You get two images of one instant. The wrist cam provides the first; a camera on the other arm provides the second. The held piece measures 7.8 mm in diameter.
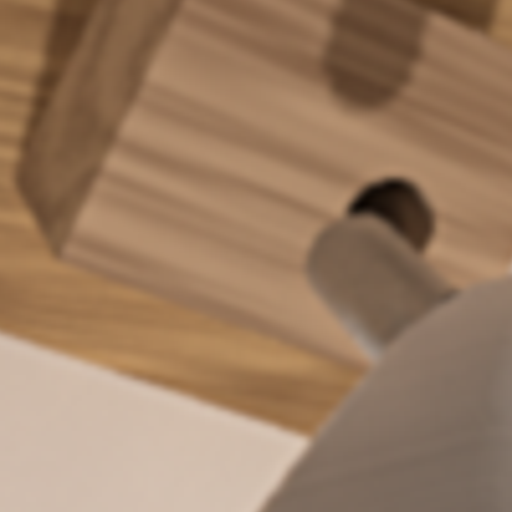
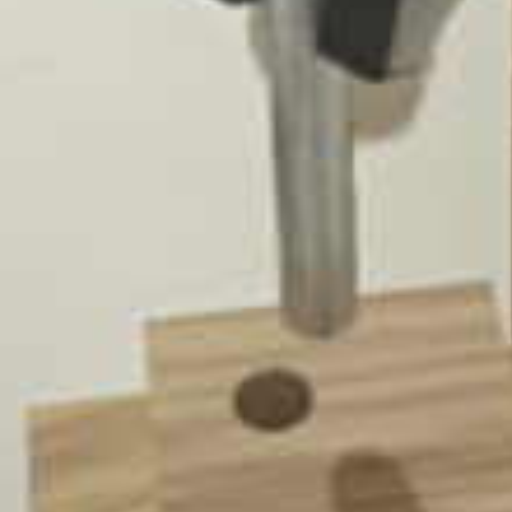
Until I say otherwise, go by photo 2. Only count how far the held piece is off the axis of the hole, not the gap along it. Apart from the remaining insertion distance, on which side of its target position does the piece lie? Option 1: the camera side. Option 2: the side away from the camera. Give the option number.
2
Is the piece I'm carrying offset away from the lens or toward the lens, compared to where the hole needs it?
It's offset away from the lens.
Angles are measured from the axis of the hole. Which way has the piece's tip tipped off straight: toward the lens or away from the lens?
Toward the lens, by 2°.
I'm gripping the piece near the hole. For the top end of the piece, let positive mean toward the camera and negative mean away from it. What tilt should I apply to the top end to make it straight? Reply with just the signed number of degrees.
2
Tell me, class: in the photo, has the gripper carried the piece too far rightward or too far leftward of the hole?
It has carried it too far rightward.
